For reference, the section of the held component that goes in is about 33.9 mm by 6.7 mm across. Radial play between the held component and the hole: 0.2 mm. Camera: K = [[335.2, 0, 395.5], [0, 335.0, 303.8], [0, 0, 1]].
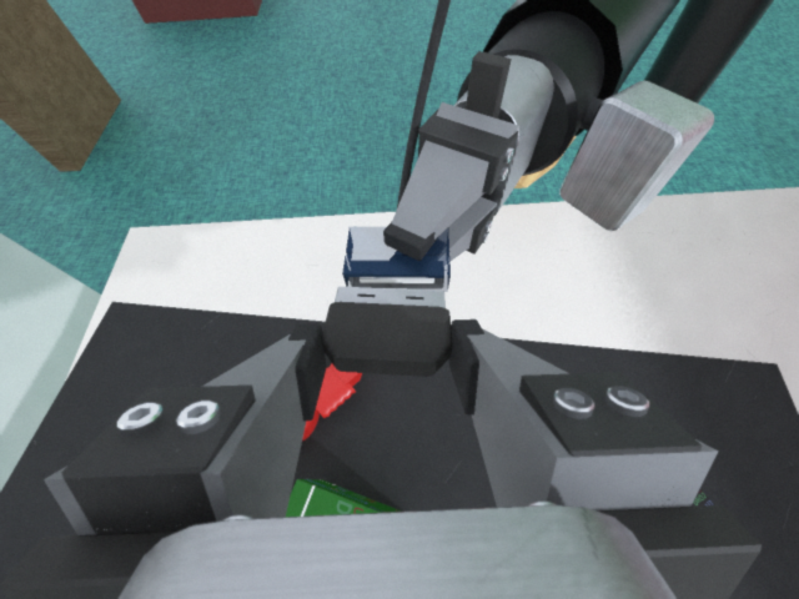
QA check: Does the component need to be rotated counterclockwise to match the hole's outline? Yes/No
Yes
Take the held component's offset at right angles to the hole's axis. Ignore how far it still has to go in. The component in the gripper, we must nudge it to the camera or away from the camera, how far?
Away from the camera, 9.8 mm.
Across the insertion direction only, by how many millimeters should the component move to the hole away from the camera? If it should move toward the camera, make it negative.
+9.8 mm
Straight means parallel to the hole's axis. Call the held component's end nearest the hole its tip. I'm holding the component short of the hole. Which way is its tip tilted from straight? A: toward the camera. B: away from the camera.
B
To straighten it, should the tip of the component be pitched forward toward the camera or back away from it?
The tip should be pitched forward toward the camera.
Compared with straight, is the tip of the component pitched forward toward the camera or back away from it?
The tip is pitched back away from the camera.
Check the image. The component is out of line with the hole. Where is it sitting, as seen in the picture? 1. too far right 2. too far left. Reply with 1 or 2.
2
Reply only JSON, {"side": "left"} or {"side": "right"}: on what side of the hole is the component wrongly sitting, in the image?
{"side": "left"}
